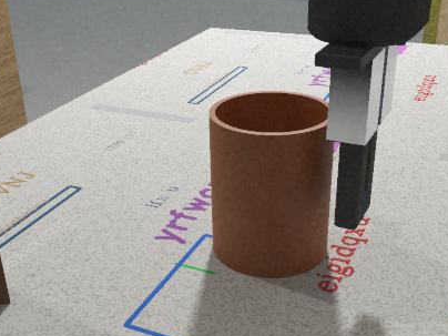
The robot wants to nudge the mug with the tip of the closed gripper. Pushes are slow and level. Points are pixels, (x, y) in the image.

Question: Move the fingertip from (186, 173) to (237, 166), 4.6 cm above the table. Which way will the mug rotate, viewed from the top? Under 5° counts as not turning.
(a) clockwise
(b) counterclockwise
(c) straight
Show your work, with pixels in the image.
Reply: In the image, it goes mostly right.
The center of mass is at (274, 185). Projected to the push's height, it's at (274, 175).
The push's line passes above the center of mass.
Pushing right, above the center of mass, turns it clockwise.
Answer: a
